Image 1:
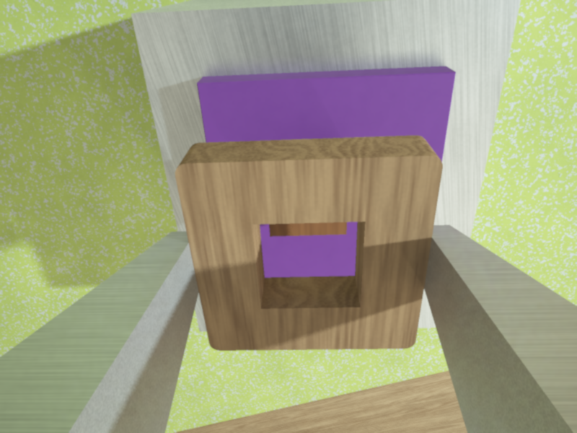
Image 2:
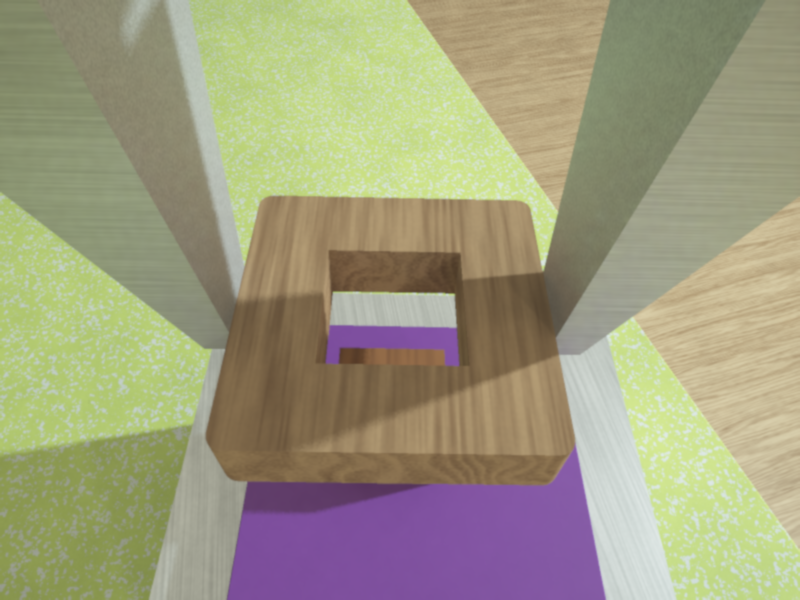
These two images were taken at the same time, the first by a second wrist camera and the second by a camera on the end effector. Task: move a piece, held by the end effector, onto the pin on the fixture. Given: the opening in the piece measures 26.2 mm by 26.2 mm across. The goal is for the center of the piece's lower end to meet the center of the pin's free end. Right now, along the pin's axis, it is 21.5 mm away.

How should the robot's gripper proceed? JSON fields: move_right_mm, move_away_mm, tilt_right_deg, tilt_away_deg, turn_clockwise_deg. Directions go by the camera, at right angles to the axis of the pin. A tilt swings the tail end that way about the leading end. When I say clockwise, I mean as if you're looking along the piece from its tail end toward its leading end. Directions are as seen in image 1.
{"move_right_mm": 0.0, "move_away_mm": 0.0, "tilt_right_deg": 0, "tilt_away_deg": 0, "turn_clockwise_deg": 0}
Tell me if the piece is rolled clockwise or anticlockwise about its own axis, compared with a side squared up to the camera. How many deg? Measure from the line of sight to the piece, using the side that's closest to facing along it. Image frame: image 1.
0.0°
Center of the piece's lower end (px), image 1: (308, 238)
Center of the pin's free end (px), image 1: (307, 201)
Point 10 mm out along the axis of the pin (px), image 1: (307, 217)
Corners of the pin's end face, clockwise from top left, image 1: (264, 165), (348, 163), (346, 234), (269, 236)
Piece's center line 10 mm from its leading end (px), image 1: (309, 260)
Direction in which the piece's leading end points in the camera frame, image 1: [0.03, -0.51, 0.86]
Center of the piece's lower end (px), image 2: (392, 343)
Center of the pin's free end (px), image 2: (391, 395)
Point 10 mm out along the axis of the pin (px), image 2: (392, 372)
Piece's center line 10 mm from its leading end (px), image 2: (393, 313)
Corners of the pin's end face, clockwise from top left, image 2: (339, 347), (444, 349), (449, 448), (331, 446)
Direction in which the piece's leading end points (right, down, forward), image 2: [-0.02, 0.62, 0.79]
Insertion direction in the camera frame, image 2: [-0.03, 0.62, 0.79]
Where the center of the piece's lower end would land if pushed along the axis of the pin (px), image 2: (391, 395)
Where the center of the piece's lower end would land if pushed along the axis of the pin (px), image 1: (307, 201)
